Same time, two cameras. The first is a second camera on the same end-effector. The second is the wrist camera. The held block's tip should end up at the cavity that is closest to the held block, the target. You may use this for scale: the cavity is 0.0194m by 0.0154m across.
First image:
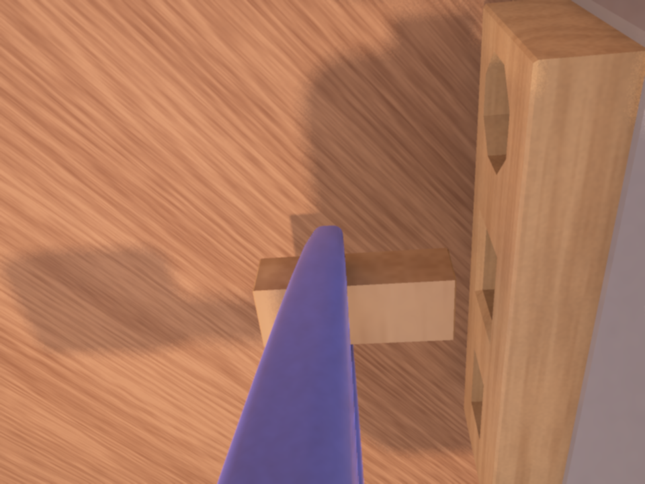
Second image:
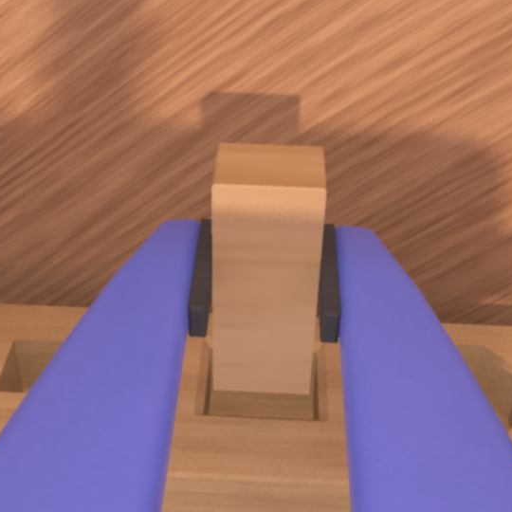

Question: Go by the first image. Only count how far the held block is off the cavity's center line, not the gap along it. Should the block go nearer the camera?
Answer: No
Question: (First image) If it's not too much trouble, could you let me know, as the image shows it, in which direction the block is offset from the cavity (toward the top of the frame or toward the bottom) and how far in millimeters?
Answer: Toward the bottom of the frame, 3.2 mm
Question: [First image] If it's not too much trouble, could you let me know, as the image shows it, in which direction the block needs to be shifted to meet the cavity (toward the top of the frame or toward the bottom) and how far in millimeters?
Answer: Toward the top of the frame, 3.2 mm
